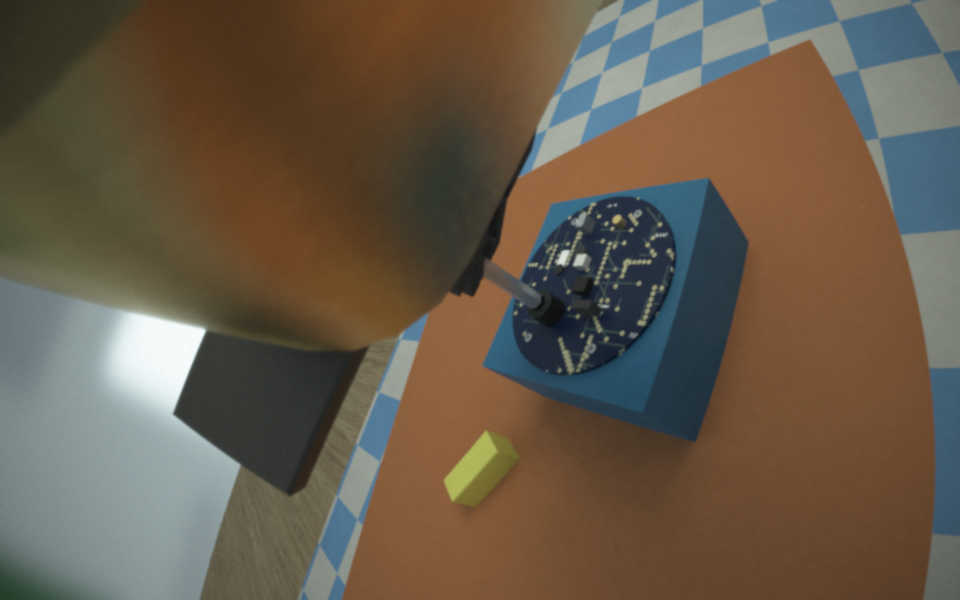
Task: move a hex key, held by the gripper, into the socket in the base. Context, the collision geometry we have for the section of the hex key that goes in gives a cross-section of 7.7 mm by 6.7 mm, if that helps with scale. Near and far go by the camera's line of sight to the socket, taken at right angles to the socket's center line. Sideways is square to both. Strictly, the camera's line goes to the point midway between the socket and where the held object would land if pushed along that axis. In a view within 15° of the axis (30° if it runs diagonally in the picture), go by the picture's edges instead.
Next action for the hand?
Roll the hex key 3 degrees counterclockwise, as seen from its rear end. Then guide it straight in.
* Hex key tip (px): [536, 301]
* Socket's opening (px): [538, 303]
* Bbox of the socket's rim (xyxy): [532, 295, 544, 310]
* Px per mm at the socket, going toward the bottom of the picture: 2.3
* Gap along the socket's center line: 1.4 mm
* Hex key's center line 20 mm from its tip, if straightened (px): [504, 280]
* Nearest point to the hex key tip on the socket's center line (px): [536, 301]
